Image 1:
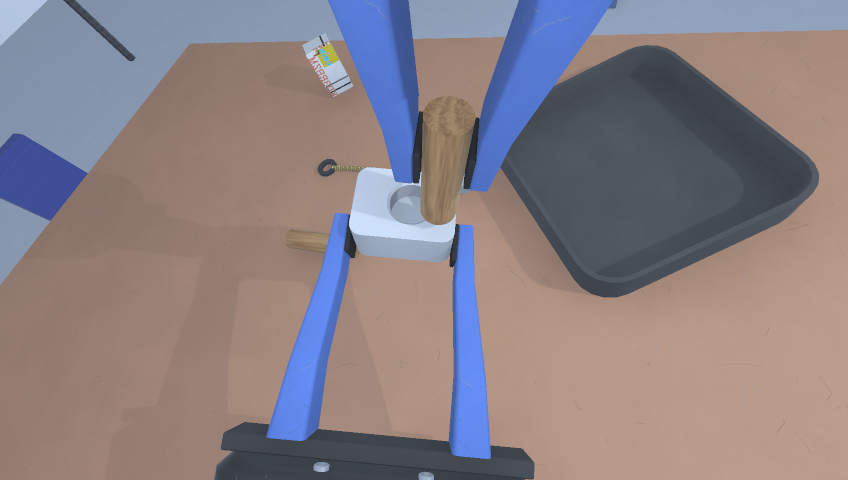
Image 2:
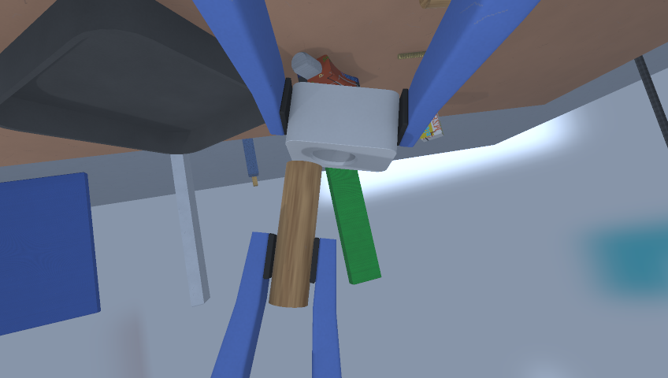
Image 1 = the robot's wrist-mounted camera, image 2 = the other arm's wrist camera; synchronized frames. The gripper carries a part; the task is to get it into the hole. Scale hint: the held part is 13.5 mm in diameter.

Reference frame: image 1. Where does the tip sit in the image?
[438, 208]
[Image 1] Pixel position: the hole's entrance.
[411, 202]
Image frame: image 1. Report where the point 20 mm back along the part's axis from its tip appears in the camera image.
[441, 179]
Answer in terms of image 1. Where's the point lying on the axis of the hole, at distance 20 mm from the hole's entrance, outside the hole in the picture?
[410, 174]
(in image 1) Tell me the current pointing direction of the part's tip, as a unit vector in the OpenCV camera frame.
[-0.04, 0.41, 0.91]
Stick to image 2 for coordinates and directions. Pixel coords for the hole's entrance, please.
[333, 158]
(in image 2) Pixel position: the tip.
[304, 165]
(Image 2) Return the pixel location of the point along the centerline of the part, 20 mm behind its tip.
[298, 218]
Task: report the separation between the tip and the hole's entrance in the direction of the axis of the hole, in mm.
5.6
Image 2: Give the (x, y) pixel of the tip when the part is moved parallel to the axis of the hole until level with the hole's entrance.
[306, 151]
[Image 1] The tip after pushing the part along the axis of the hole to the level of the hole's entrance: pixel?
[437, 215]
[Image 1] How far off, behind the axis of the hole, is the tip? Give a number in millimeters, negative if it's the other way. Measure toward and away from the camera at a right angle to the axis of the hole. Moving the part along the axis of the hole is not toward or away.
-5.2
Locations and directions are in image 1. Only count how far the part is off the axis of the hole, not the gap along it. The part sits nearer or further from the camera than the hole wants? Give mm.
Nearer, 5.2 mm.
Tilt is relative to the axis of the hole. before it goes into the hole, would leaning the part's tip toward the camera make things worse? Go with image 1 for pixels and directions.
yes
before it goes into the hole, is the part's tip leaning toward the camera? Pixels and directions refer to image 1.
yes
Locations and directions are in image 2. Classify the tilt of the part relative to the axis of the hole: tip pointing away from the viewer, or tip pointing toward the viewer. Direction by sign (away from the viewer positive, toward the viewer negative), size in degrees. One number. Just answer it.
-2
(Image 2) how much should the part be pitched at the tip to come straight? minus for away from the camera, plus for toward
-2°
